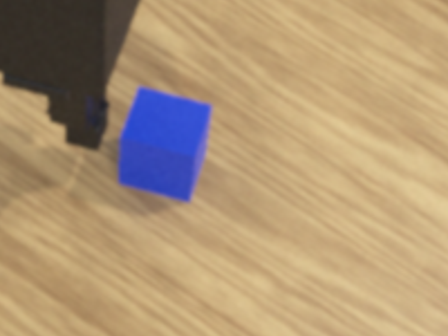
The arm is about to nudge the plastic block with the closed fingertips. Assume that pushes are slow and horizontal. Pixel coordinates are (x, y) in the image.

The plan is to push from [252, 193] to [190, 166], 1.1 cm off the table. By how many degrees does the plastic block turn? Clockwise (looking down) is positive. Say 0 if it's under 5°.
0
